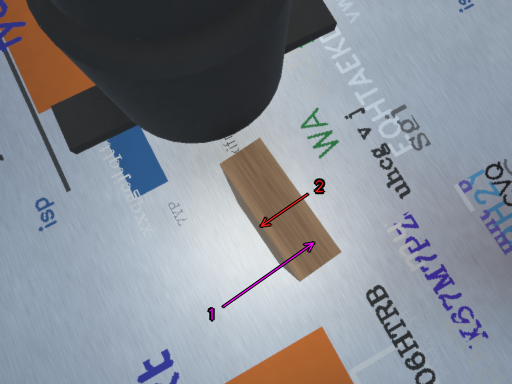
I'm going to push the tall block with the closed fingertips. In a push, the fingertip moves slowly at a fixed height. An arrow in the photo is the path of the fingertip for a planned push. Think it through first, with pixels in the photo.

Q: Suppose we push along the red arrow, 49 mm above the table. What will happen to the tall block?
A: Center of mass: (272, 219)
Path: (307, 194) to (261, 225)
The push is 49 mm up, and the edge of the base is 9 mm past the center of mass.
Tipping takes table friction over about 0.2, and most tables have more.
Answer: It starts to tip over.
